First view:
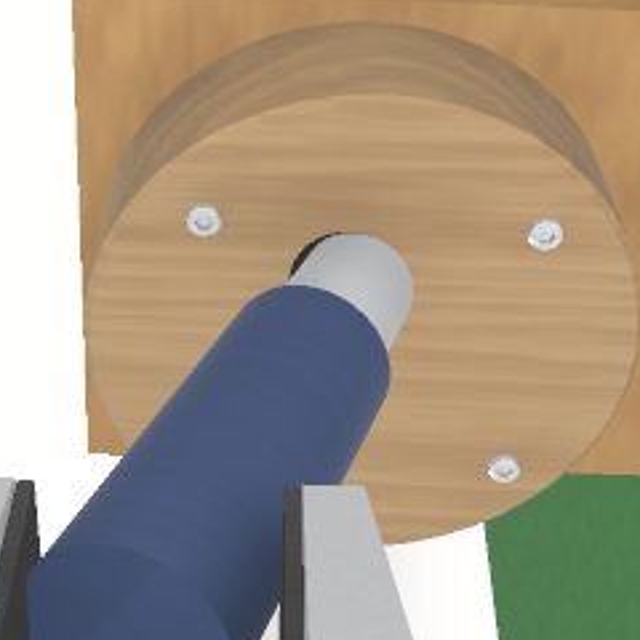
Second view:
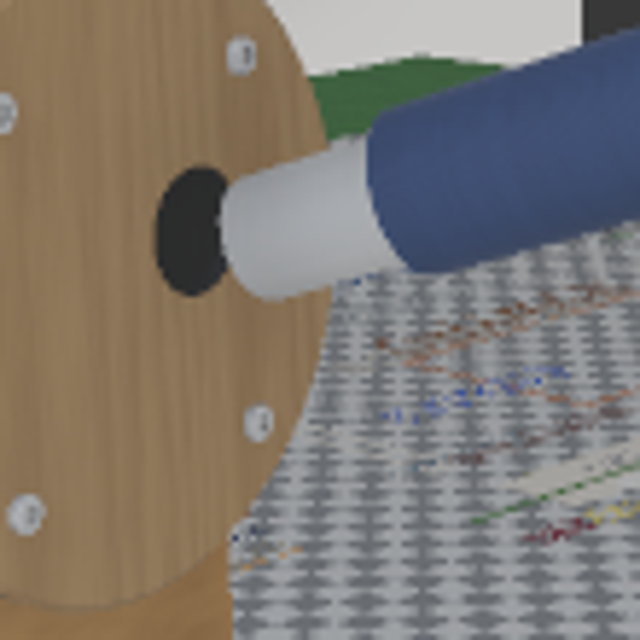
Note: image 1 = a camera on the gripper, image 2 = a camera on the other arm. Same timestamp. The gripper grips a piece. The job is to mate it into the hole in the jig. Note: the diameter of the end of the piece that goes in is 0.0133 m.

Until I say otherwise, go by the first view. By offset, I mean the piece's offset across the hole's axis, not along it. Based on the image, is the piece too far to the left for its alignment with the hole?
No
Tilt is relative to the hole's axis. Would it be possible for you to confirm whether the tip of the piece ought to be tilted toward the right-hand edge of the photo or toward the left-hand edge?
It ought to be tilted toward the left-hand edge.
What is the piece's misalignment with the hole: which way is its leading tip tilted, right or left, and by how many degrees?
Right, 18 degrees
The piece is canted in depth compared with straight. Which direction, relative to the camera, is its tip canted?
Away from the camera
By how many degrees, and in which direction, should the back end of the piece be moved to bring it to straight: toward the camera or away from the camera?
11°, away from the camera
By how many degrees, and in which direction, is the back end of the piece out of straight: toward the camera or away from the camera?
11°, toward the camera
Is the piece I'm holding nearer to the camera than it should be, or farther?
It's nearer than it should be.
